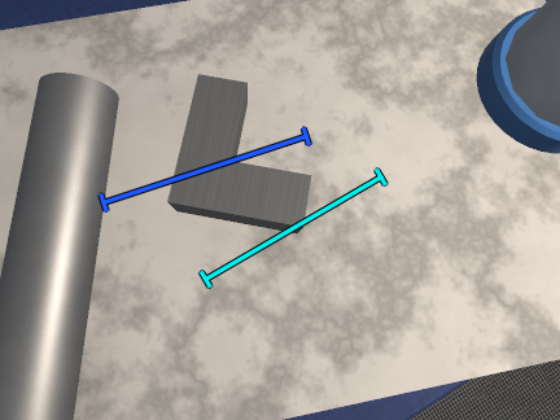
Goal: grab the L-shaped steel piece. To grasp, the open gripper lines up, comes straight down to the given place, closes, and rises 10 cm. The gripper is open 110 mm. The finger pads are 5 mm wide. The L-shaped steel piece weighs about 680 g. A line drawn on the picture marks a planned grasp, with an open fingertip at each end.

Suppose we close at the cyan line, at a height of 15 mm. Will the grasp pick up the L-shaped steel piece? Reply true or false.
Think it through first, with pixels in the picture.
Open fingertips: (205, 279) and (381, 177)
Way in: clear.
The fingers overlap it by 12 mm from their tips.
They meet a corner or a slope.
That's too steep for friction to hold.
Answer: false
